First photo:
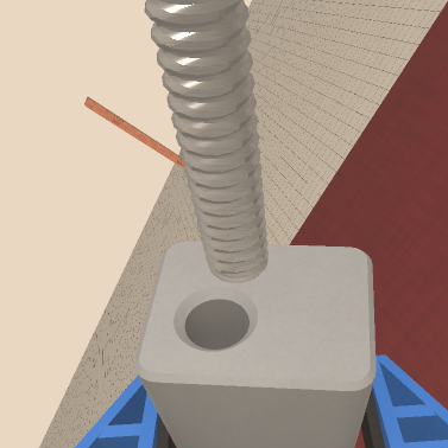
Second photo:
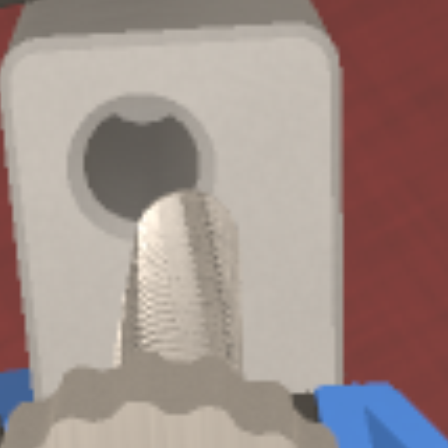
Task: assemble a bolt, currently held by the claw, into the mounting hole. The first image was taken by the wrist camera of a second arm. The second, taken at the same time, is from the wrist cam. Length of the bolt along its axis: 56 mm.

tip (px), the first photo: (238, 261)
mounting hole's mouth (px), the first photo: (215, 317)
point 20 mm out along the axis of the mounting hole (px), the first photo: (186, 184)
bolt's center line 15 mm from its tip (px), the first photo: (219, 147)
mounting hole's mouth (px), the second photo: (141, 169)
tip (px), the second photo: (187, 239)
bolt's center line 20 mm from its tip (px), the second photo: (180, 329)
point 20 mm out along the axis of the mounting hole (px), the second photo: (141, 247)
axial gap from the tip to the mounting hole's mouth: 7 mm
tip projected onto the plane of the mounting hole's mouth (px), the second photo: (185, 211)
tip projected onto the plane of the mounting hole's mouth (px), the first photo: (243, 301)

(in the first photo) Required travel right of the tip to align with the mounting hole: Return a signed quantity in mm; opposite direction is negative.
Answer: -4

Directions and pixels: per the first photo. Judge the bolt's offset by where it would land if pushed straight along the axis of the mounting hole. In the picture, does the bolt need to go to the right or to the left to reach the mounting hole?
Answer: It needs to go to the left.

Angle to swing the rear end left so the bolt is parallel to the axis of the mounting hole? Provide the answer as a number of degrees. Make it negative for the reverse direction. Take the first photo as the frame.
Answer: -1

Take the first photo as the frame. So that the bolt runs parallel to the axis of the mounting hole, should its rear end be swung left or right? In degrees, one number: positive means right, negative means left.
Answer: 1

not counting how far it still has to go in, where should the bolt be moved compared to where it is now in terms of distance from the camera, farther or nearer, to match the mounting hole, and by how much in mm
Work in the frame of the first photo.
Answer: nearer, 2 mm

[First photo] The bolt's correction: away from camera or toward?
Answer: Toward the camera.

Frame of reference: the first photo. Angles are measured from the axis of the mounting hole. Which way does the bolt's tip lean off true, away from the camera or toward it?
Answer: Away

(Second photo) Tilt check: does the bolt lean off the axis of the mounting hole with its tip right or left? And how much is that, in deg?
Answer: 2° right

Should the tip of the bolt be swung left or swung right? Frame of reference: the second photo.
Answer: It should be swung left.
